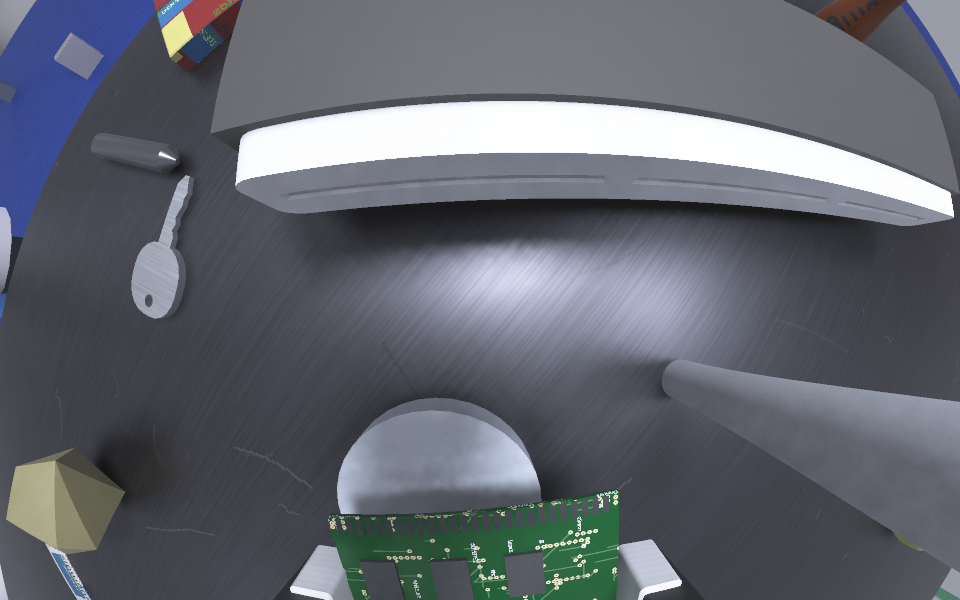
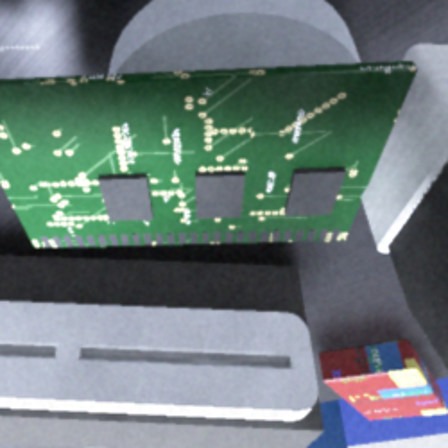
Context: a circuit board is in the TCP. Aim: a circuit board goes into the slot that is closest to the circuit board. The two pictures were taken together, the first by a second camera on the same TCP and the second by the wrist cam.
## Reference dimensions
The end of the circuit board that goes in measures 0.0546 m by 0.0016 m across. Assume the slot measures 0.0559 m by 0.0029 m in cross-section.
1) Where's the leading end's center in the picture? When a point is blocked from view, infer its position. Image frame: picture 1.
(470, 511)
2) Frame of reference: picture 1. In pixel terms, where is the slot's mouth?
(442, 181)
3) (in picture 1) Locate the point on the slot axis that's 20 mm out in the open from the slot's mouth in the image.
(446, 303)
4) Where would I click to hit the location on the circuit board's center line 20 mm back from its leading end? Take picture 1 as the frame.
(482, 590)
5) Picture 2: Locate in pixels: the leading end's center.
(186, 240)
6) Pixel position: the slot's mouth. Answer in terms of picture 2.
(184, 356)
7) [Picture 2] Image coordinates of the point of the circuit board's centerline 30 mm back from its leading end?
(180, 125)
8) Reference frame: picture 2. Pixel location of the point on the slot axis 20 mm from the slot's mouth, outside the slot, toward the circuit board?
(187, 327)
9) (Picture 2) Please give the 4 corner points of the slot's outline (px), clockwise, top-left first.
(80, 346), (290, 355), (291, 367), (78, 357)
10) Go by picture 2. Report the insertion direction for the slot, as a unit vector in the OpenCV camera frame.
[0.00, 0.67, 0.74]
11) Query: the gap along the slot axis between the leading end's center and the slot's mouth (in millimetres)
57.6 mm
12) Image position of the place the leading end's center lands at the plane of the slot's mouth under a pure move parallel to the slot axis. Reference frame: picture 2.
(178, 352)
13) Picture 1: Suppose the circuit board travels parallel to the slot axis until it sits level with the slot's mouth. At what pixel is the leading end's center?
(452, 182)
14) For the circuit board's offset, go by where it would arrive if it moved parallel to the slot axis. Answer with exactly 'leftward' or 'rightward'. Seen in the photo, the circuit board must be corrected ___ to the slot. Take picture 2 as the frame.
rightward
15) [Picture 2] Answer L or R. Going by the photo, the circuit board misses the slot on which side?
L
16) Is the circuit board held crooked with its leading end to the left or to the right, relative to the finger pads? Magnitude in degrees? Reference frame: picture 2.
right, 6°
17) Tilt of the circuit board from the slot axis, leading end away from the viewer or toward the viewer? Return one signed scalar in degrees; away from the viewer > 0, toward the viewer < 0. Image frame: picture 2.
1
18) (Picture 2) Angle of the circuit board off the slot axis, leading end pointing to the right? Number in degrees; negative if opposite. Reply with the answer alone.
4
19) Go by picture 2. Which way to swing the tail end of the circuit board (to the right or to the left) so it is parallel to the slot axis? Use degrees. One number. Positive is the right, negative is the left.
4
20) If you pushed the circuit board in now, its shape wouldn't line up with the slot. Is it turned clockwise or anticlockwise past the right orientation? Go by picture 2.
It's turned anticlockwise past it.
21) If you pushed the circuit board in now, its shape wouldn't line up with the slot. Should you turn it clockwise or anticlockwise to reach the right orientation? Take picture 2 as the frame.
Turn it clockwise.
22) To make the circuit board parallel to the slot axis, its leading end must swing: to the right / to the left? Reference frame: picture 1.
right
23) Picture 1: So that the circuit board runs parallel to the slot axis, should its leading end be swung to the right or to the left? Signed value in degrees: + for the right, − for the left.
4
